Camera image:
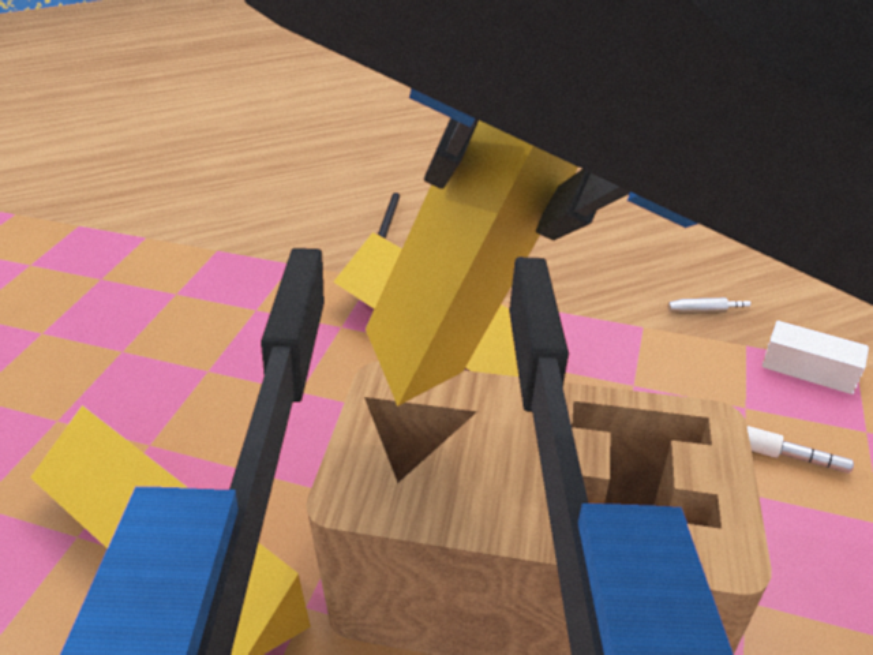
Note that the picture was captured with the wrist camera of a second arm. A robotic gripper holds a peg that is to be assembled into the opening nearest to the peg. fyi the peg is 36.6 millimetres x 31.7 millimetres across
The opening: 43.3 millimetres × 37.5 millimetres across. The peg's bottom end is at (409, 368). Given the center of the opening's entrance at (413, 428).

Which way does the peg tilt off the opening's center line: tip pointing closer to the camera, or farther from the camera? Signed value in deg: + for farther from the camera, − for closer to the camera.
-4
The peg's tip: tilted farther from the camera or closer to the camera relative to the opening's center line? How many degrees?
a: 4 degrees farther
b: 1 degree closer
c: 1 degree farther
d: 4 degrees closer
d
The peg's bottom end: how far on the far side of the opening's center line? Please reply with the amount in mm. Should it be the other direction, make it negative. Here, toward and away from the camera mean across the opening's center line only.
-2
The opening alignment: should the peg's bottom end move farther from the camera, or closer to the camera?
Farther
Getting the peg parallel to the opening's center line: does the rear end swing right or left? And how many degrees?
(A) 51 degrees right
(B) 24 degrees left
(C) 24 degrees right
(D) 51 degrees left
B
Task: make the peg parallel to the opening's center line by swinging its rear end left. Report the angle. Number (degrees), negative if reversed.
24
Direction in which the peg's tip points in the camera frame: [-0.38, 0.76, 0.52]
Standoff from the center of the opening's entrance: 31 mm
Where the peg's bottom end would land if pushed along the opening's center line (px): (412, 432)
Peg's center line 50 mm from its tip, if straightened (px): (402, 241)
